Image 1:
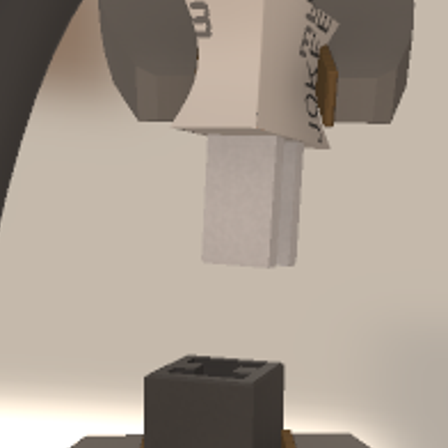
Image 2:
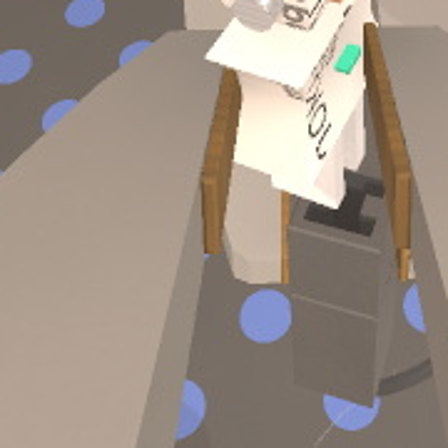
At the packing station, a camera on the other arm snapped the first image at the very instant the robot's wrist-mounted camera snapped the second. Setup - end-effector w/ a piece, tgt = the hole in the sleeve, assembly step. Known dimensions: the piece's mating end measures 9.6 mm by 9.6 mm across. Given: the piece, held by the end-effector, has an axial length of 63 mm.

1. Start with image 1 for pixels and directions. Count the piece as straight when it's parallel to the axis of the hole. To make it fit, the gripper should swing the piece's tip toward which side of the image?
Right
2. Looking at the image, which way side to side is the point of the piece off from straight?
Left
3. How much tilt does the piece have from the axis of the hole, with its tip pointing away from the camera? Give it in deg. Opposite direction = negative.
-1
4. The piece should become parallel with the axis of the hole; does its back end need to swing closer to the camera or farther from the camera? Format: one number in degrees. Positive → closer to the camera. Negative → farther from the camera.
+1
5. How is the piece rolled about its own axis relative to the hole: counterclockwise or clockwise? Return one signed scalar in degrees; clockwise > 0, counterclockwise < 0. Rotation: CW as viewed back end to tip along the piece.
+7
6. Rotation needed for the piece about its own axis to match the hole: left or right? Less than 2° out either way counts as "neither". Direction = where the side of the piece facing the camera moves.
right
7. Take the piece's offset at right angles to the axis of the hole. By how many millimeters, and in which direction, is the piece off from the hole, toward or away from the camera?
5 mm away from the camera
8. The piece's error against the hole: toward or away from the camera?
Away
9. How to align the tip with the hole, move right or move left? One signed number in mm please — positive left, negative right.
+4
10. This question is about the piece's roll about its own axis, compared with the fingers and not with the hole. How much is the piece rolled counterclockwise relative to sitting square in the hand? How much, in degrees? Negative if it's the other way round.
-26
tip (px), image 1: (249, 264)
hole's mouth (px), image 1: (217, 367)
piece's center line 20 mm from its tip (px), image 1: (258, 110)
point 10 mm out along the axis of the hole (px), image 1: (218, 291)
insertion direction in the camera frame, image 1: [-0.02, 0.99, 0.16]
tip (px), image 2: (319, 172)
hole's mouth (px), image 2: (346, 199)
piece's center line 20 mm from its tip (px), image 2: (311, 73)
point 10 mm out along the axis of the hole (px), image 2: (347, 157)
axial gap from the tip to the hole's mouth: 13 mm
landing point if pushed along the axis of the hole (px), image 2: (320, 228)
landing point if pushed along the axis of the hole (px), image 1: (247, 360)
